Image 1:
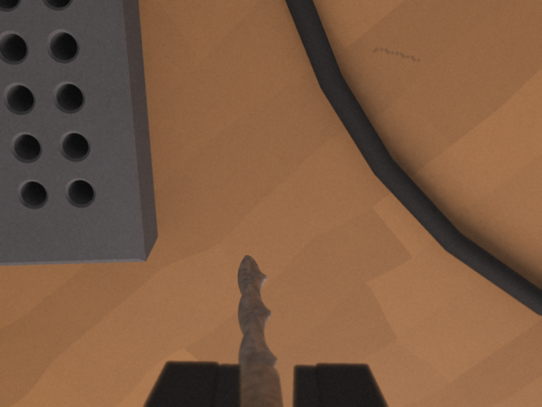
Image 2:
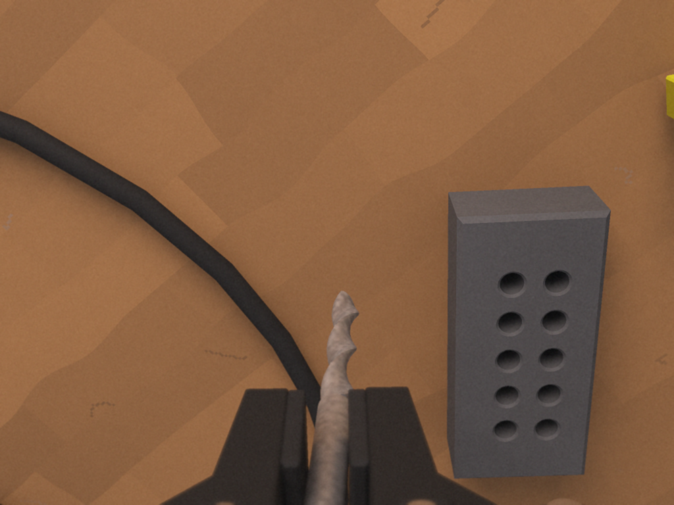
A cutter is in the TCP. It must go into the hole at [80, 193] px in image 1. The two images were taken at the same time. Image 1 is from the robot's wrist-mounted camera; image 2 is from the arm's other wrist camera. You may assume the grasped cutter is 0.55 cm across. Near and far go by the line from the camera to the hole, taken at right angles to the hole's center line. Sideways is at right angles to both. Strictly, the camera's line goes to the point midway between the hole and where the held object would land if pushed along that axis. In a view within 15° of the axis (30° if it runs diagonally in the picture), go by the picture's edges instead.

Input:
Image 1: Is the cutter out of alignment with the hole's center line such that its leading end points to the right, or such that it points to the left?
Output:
left

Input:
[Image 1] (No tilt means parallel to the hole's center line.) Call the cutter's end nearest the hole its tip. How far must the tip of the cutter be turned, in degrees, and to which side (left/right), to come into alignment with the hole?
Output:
2.6 degrees, right

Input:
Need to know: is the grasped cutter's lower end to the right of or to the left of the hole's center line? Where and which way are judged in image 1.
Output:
right

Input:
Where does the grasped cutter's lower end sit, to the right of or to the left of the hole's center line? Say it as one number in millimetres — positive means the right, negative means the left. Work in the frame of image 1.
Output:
+38
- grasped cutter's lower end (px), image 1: x=251, y=267
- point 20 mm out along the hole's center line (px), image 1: x=49, y=220
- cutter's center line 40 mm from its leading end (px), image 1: x=260, y=392
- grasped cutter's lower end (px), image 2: x=346, y=302
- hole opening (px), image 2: x=512, y=284
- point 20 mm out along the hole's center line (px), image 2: x=531, y=326
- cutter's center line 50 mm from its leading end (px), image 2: x=329, y=459
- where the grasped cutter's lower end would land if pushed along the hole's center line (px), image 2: x=347, y=255
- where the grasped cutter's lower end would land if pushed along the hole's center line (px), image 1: x=253, y=228

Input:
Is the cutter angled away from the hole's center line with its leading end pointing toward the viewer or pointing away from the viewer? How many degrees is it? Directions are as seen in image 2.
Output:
away, 1.6 deg
